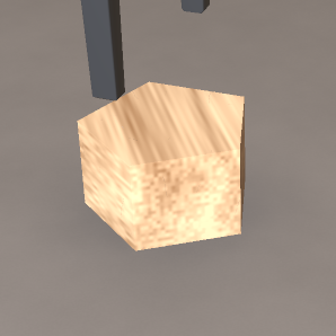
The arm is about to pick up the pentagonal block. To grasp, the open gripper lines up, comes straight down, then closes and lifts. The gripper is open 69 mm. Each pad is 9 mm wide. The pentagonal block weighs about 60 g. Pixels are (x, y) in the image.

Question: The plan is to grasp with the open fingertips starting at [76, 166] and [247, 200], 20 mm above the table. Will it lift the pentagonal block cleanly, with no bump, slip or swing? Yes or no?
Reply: No
